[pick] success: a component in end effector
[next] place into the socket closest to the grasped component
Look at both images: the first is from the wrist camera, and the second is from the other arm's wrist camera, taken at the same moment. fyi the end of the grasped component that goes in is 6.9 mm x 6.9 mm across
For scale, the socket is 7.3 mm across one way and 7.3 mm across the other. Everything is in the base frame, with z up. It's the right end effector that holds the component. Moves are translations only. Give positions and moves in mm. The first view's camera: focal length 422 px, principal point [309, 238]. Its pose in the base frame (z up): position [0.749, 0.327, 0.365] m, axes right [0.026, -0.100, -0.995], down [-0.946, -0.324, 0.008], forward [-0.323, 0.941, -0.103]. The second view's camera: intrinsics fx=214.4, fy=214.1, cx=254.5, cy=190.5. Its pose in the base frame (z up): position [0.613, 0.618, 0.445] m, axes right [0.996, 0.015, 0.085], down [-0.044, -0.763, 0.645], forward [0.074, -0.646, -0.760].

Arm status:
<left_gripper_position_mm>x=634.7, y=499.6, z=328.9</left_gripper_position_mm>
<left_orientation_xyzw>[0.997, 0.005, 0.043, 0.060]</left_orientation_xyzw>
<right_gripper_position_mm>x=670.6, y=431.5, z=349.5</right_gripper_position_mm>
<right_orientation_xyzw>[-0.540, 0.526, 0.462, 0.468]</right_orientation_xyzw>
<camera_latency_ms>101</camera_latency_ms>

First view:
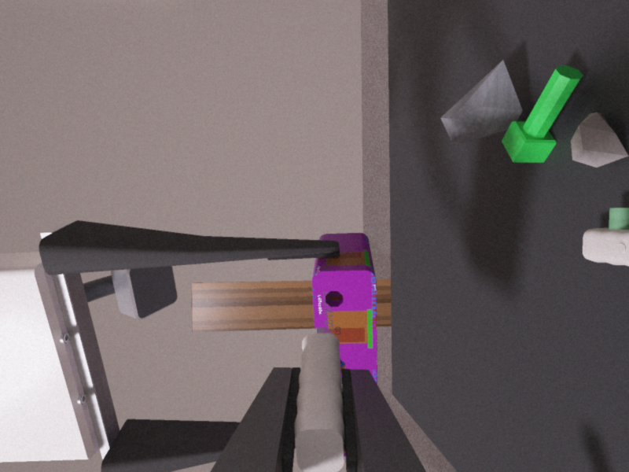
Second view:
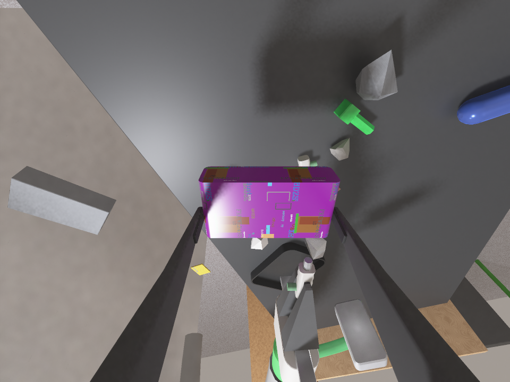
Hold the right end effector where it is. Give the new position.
x=670.6, y=431.5, z=349.5
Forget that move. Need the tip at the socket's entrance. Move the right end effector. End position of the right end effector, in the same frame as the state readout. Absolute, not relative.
x=669.7, y=460.5, z=340.5
